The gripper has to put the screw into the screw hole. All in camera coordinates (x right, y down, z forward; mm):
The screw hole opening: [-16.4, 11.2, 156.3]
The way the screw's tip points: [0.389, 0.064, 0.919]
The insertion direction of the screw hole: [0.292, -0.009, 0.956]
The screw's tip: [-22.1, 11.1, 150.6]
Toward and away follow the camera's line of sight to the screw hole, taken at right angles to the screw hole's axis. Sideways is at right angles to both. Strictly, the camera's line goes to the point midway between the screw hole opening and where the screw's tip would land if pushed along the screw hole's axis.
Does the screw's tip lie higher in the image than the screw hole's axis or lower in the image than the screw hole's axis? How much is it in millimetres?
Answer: higher, 1 mm
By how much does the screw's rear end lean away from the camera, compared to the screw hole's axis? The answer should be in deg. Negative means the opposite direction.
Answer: +5.1
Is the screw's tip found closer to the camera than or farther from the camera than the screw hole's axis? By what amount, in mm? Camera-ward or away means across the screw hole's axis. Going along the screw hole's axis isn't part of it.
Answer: farther, 4 mm
